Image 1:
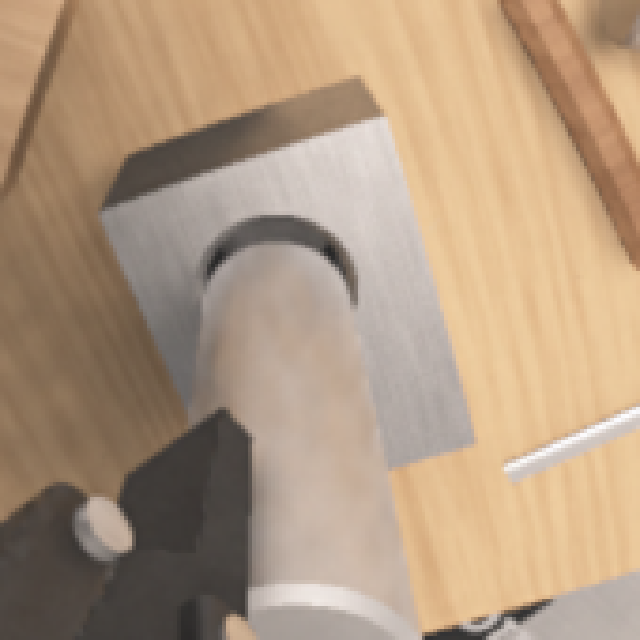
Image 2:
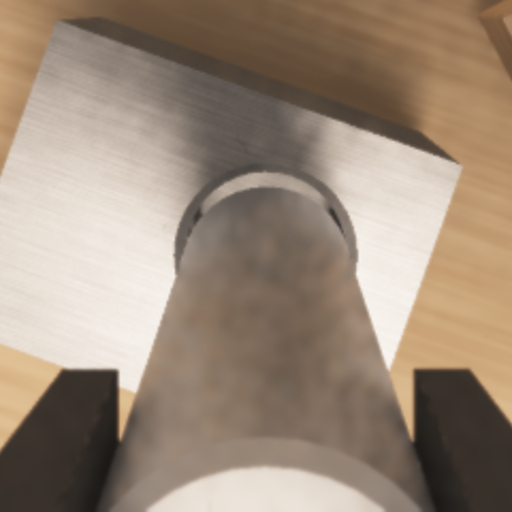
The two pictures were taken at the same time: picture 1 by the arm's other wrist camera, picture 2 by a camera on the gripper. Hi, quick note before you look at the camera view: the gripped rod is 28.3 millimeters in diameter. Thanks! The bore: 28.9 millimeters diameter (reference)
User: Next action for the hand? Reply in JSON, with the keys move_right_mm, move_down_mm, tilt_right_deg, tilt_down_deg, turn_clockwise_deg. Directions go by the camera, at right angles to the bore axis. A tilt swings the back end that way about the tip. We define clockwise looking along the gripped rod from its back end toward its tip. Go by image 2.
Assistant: {"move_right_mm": -0.1, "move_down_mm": 0.0, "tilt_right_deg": 0, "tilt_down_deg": 0, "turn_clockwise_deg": 0}
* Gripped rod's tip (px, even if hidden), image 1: (276, 309)
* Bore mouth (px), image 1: (275, 292)
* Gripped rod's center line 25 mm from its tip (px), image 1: (279, 371)
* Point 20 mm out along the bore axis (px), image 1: (278, 336)
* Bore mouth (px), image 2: (265, 255)
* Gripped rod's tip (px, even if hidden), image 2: (266, 268)
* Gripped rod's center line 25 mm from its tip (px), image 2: (266, 317)
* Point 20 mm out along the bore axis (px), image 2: (265, 289)
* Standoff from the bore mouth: 8.3 mm
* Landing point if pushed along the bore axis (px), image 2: (266, 255)
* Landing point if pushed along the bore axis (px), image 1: (275, 291)
